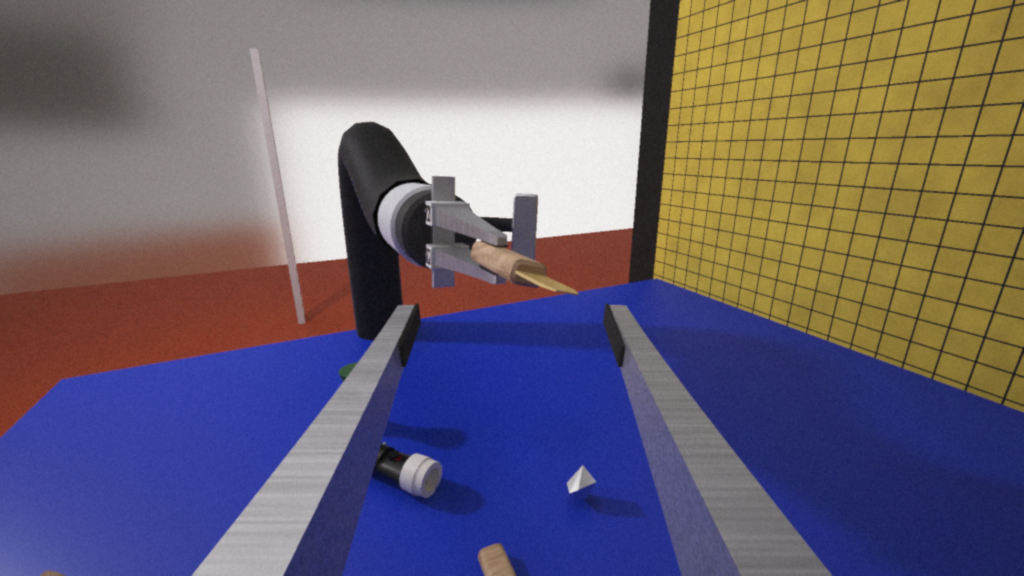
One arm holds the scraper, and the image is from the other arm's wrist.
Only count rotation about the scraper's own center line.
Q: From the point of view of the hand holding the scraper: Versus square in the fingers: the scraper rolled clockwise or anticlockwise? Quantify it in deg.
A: 12.8 deg anticlockwise

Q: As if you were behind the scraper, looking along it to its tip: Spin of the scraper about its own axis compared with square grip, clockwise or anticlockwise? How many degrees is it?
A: 12.8 deg anticlockwise

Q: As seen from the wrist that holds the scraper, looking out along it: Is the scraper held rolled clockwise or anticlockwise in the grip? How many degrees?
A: 12.8 deg anticlockwise

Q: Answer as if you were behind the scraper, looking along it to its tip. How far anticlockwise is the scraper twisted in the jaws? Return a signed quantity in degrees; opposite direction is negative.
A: 12.8
